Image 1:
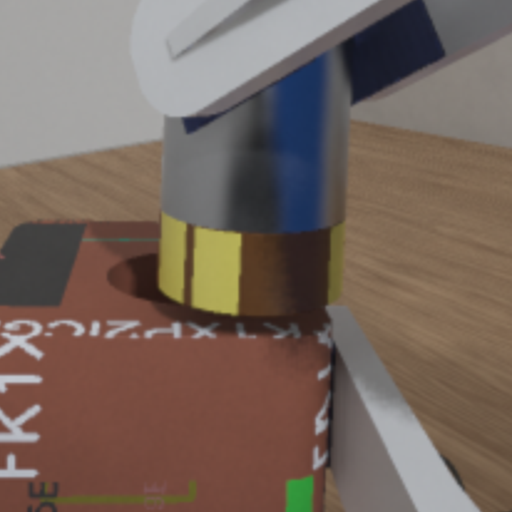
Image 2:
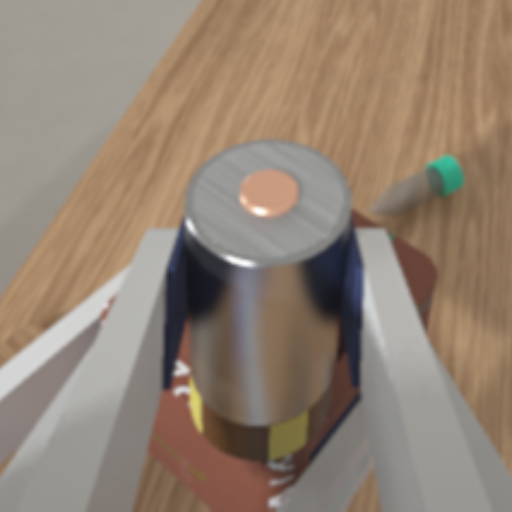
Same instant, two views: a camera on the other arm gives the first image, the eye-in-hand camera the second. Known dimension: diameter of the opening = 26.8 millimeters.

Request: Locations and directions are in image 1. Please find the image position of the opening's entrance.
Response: (192, 275)
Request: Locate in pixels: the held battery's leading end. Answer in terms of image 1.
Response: (249, 284)
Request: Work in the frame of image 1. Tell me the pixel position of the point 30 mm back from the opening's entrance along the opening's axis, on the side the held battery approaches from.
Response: (200, 86)
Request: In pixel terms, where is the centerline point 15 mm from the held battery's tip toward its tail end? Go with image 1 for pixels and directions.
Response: (254, 178)
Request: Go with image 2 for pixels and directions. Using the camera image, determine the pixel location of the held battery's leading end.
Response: (262, 390)
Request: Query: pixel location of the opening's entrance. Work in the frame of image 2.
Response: (287, 322)
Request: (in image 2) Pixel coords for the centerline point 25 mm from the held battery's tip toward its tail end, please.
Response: (265, 301)
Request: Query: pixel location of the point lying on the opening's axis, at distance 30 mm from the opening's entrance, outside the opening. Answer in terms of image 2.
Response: (293, 218)
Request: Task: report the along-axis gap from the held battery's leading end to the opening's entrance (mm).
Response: 4
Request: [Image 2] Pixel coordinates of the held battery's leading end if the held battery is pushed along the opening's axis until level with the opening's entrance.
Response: (261, 403)
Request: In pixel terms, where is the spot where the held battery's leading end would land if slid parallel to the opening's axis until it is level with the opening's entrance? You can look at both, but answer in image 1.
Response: (248, 313)
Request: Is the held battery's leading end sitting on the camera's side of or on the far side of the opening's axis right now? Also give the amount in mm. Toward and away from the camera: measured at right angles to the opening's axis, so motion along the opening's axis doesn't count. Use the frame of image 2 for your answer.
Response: 17 mm to the camera's side
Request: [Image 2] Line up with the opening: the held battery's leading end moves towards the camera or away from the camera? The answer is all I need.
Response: away
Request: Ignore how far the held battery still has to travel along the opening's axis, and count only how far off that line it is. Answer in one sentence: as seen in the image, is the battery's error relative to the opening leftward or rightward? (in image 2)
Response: Its error is leftward.
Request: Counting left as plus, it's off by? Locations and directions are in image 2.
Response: 4 mm
